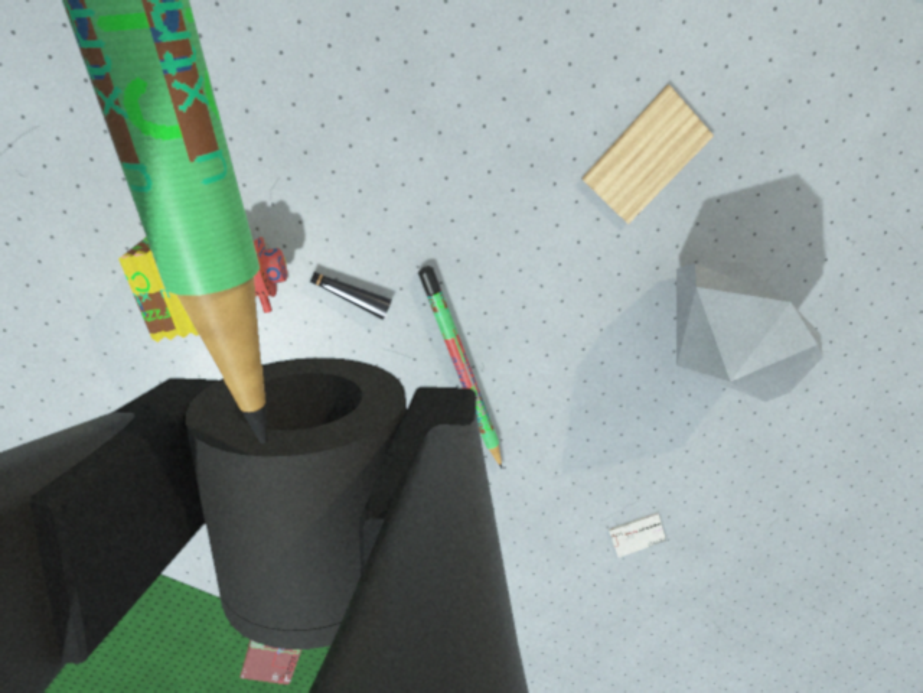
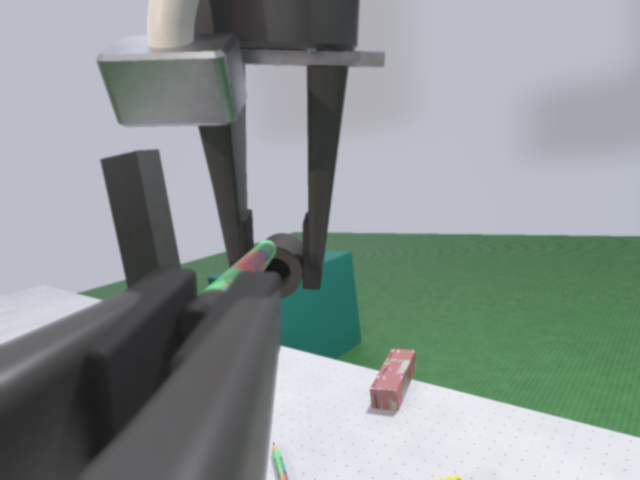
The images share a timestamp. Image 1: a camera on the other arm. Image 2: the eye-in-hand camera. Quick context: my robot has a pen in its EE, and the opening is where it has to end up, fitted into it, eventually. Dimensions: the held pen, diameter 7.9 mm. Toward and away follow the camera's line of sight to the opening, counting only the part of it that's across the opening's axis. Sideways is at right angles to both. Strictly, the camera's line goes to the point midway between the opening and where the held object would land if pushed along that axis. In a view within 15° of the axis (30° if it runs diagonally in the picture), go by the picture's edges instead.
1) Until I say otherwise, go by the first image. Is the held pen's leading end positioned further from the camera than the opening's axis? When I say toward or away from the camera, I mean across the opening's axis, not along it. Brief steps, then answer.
The first image: leading end at (263, 441), opening at (300, 399)
The second image: leading end at (271, 244), opening at (274, 273)
Let g be the gap along the axis, d the offset away from the first image's camera, and s the offset to the right in the first image
s ≈ -4.4 mm
In the first image it looks -3.8 mm out along the axis: 0.89 g + 0.45 d + 0.01 s = -3.8
In the second image it looks -7.5 mm across the axis (right is positive): 0.73 d - 0.68 s = -7.5
Solving: g = 3.0 mm, d = -14.4 mm
Final answer: No
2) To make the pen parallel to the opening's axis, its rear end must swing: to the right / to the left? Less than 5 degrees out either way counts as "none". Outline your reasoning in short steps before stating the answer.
Leading end at (263, 441)
30 mm back along its center line: (170, 137)
If it were straight, that would be at (220, 128)
The difference has a component of 48.1 px to the left
At about 13.51 px/mm, that's 48.1 / 13.51 = 3.6 mm
Its rear end leans asin(3.6 / 30) = 7° that way, so its leading end points to the right
Final answer: Right
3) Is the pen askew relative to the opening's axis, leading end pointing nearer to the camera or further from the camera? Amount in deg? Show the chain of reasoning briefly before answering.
If it were straight, the pen would be seen about 60° from end-on
It's seen about 54° from end-on
Its rear end leans 60 - 54 = 6° nearer to the camera, so its leading end points further from the camera
Final answer: 6 degrees further
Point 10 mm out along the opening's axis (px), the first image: (292, 324)
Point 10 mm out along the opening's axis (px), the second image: (271, 280)
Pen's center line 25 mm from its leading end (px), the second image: (264, 251)
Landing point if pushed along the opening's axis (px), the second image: (272, 243)
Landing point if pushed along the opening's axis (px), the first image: (267, 465)
